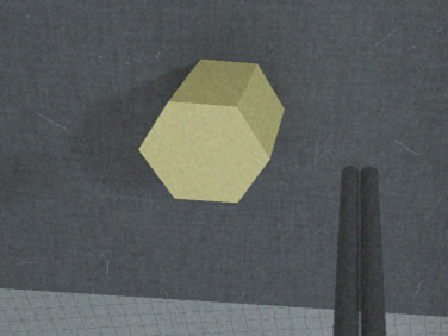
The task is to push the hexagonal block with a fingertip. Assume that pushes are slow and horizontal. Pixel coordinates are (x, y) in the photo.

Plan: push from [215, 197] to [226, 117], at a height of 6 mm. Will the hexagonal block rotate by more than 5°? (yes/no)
no
